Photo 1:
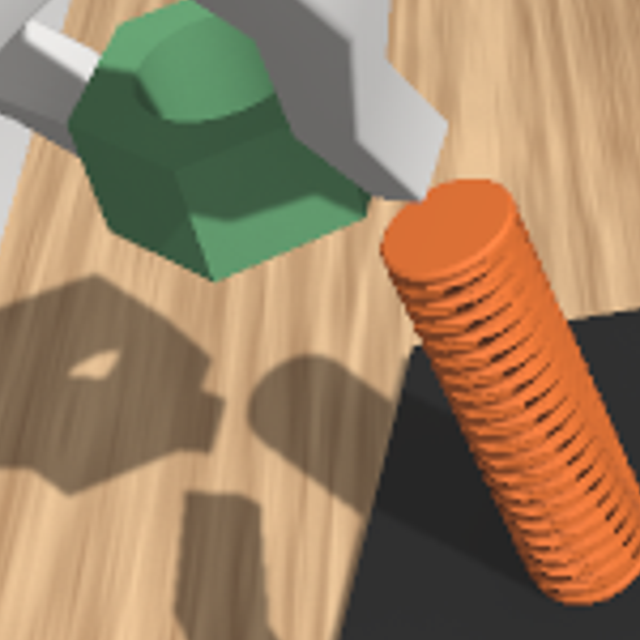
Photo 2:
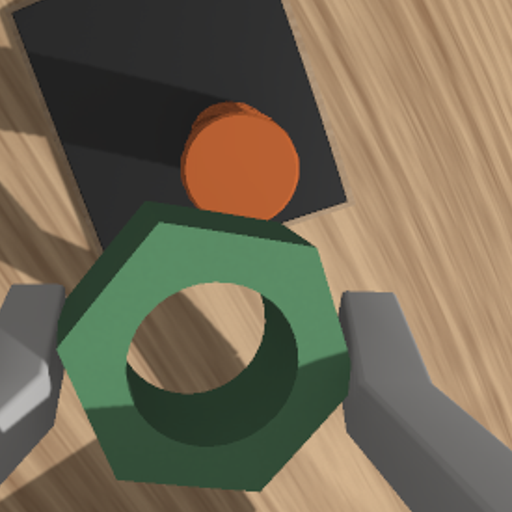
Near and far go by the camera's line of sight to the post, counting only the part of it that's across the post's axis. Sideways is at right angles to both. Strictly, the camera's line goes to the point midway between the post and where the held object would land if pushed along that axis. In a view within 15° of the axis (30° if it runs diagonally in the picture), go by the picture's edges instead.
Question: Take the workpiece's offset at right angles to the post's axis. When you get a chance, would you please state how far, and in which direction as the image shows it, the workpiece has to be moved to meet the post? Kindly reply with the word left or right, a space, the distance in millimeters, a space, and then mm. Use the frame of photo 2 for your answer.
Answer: right 8 mm

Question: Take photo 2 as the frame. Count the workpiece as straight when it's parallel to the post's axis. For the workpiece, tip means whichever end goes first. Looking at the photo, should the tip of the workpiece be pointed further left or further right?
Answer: It should be pointed further right.

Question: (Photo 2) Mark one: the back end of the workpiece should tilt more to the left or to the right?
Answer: left

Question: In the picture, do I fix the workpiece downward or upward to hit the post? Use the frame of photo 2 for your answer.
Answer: Fix it upward in the picture.

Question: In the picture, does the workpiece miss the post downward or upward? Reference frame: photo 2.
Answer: It misses downward in the picture.

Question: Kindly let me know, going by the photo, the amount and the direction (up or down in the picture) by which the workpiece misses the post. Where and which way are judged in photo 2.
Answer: Down, 18 mm
